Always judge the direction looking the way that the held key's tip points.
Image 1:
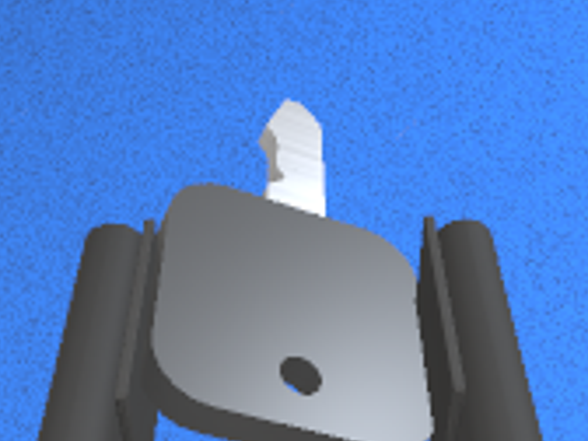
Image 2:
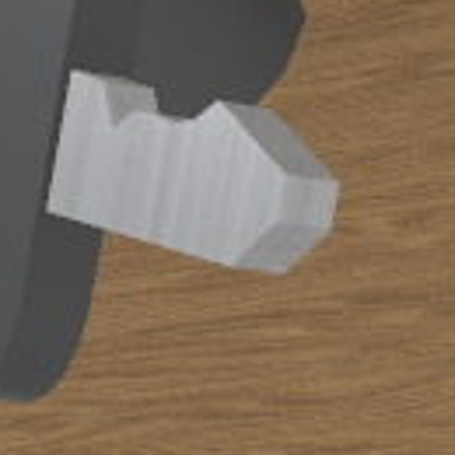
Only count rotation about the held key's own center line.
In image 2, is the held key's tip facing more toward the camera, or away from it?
toward
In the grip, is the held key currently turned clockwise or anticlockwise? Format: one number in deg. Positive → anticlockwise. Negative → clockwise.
-24
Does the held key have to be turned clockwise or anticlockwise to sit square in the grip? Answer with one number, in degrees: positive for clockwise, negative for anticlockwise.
-24
